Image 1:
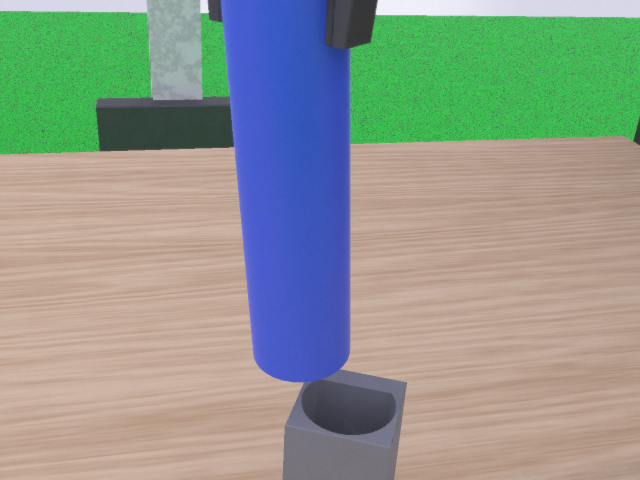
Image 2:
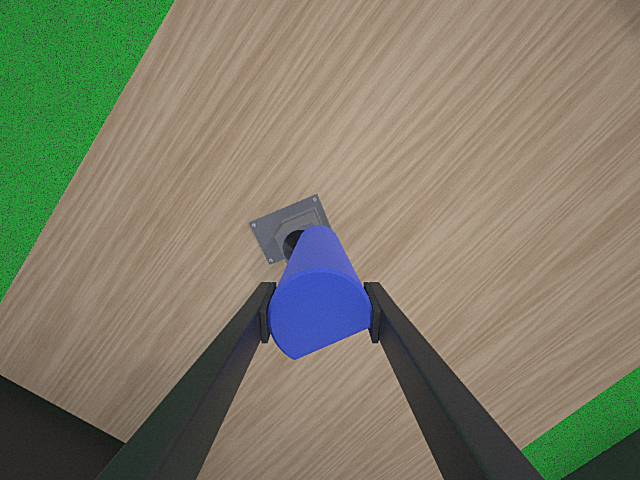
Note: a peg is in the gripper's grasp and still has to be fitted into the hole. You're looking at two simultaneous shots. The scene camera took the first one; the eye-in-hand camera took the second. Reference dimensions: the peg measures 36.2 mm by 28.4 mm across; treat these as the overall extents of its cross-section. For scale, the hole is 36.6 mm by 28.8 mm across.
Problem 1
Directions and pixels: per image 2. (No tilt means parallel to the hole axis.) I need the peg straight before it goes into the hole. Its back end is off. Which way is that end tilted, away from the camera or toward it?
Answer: Toward the camera.
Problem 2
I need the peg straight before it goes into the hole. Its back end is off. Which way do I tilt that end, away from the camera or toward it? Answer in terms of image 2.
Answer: Away from the camera.
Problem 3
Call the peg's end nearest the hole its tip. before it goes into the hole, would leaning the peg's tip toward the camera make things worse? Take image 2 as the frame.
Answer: no
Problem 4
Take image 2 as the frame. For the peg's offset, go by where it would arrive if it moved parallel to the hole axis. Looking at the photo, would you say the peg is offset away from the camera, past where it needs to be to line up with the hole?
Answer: No
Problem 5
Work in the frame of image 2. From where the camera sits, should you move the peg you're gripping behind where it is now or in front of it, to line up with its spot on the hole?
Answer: Behind
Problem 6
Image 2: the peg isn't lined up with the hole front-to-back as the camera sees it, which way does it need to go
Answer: back, away from the camera
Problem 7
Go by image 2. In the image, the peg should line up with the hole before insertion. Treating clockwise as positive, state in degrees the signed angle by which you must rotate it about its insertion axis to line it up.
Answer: +2°
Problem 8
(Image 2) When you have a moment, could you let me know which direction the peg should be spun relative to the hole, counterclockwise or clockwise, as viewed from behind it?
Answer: Clockwise
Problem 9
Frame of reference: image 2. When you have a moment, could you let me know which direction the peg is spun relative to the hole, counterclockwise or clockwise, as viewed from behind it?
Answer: Counterclockwise
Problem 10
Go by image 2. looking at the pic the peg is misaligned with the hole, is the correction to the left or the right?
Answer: to the left
